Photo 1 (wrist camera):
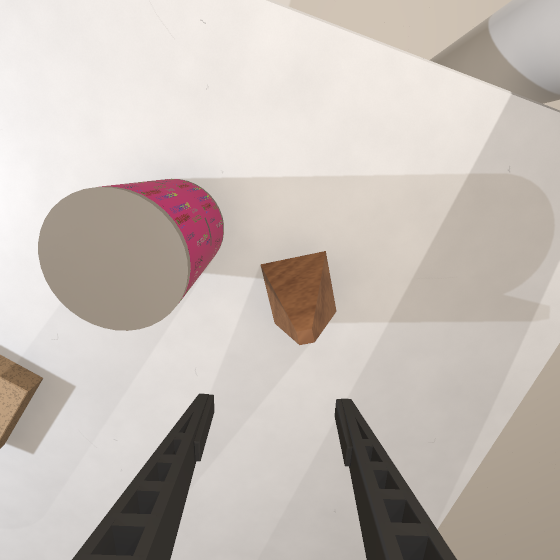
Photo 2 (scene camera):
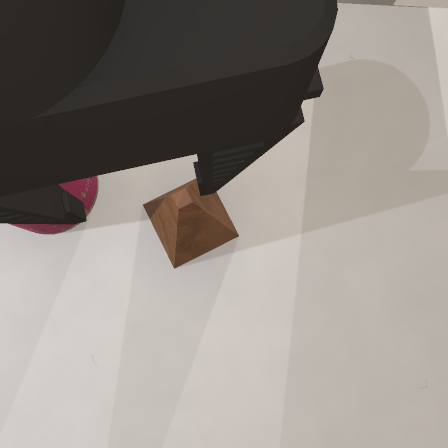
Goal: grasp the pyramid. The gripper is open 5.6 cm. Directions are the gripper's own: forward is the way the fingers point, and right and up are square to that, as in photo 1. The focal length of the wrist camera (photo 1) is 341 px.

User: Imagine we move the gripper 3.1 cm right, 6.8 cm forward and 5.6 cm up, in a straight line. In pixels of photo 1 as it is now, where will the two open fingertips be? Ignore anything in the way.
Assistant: [285, 251] and [378, 255]

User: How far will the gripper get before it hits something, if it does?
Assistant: All the way
